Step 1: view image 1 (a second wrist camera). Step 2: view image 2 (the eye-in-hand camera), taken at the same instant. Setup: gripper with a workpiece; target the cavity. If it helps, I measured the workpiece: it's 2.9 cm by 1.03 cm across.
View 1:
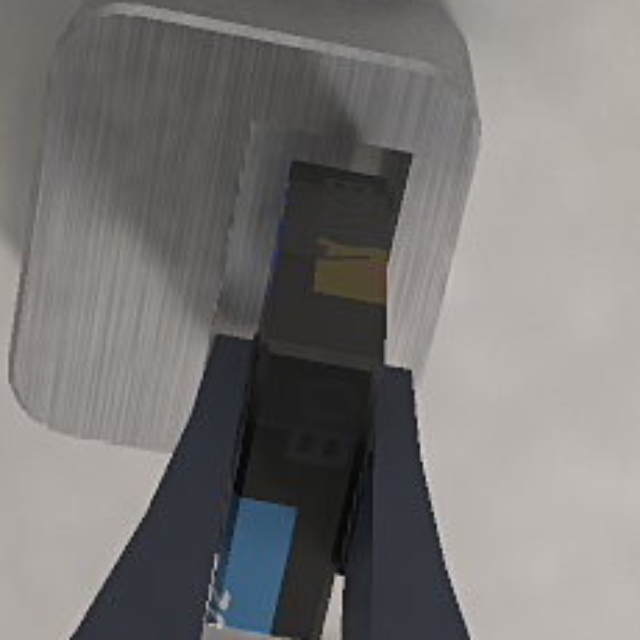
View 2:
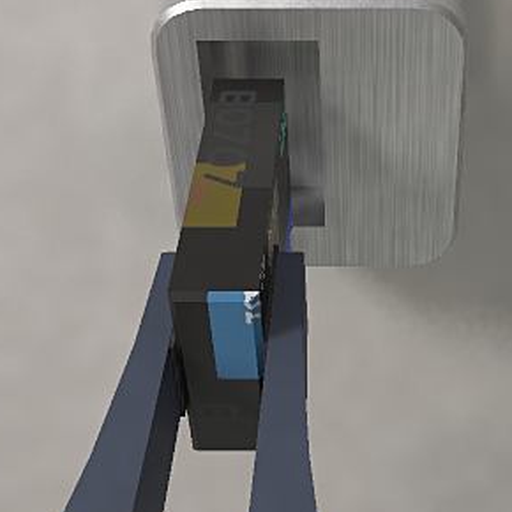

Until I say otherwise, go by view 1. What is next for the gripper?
It's lined up and straight, so push it straight in.

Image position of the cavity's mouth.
[301, 288]

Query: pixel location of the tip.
[314, 285]

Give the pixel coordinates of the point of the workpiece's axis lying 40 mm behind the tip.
[294, 474]

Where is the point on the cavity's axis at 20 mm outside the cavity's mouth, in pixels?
[291, 370]

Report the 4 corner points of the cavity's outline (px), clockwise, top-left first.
[250, 121], [413, 153], [347, 442], [195, 414]

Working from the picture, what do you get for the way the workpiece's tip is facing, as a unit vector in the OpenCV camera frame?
[0.00, -0.36, 0.93]

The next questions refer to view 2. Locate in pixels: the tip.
[256, 152]

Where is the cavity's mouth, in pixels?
[264, 140]

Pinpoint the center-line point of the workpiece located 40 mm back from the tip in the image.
[227, 352]

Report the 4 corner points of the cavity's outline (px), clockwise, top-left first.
[195, 40], [318, 40], [325, 226], [217, 226]

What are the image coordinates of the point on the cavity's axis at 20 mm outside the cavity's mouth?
[253, 227]

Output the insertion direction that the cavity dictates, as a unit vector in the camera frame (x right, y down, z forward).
[0.00, -0.58, 0.81]

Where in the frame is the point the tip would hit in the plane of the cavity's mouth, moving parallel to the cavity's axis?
[257, 146]

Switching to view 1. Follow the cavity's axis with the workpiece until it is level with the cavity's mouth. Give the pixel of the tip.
[314, 280]
